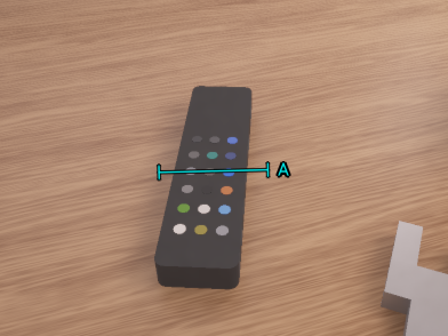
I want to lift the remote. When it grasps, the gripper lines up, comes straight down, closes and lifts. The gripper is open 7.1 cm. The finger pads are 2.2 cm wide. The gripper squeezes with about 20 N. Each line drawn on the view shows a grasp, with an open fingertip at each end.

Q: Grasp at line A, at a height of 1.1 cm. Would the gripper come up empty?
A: No.
